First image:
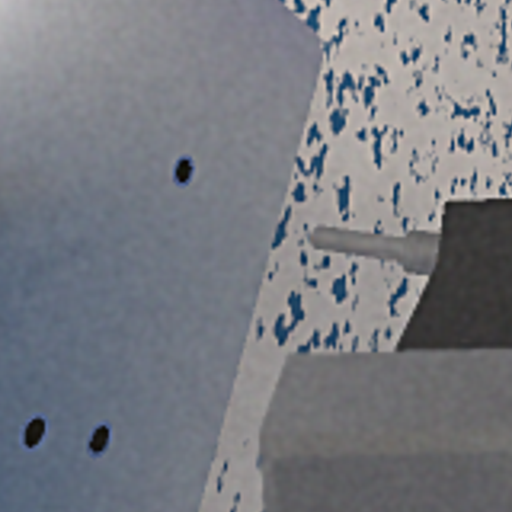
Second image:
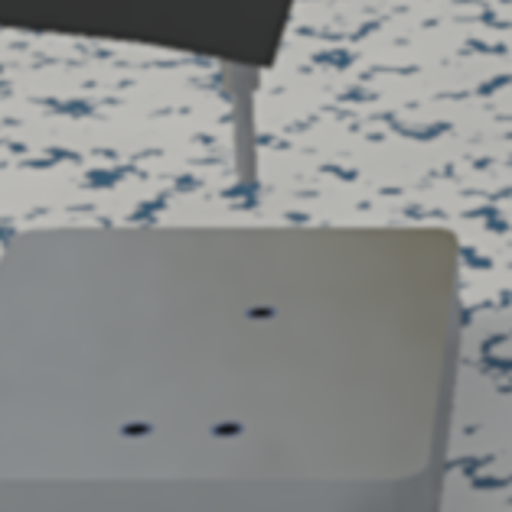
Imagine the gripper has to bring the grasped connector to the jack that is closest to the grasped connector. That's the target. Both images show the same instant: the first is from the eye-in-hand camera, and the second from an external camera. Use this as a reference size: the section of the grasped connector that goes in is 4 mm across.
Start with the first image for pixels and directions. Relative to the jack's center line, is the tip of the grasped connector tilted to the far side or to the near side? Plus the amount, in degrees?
0°
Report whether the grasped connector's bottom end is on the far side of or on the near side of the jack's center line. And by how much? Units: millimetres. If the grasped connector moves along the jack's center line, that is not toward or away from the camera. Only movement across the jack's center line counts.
Near side, 1 mm
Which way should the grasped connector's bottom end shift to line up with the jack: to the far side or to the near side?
Far side
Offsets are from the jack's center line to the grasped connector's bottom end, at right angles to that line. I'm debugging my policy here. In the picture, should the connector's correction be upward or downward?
Upward
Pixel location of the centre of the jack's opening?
[183, 171]
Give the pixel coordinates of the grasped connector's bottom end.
[315, 236]
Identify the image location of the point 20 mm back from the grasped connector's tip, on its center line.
[421, 252]
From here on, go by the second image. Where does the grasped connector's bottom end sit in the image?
[247, 181]
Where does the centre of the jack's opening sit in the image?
[261, 312]
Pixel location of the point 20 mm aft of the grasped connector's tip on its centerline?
[241, 77]
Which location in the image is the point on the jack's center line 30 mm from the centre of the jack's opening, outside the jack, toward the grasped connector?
[252, 164]
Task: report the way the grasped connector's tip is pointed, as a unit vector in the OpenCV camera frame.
[0.02, 0.94, 0.35]
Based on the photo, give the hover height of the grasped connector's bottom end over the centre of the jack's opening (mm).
30 mm
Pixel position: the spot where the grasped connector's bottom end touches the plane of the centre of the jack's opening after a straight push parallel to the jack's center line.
[256, 332]
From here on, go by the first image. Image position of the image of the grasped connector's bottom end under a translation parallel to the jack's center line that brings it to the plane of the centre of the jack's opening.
[170, 215]
